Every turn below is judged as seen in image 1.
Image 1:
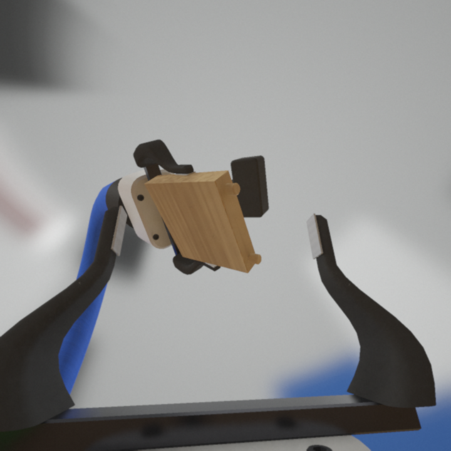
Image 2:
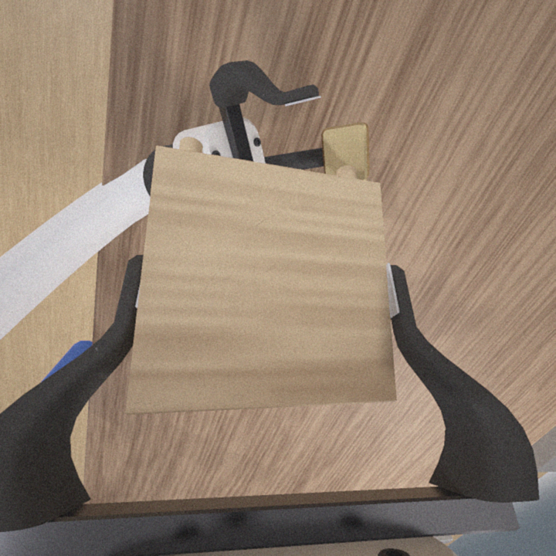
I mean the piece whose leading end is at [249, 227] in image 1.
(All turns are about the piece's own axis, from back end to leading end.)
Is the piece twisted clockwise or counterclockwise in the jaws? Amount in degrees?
Counterclockwise, 8.6 deg
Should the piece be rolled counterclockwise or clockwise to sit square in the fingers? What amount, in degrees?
Clockwise, 8.6 deg
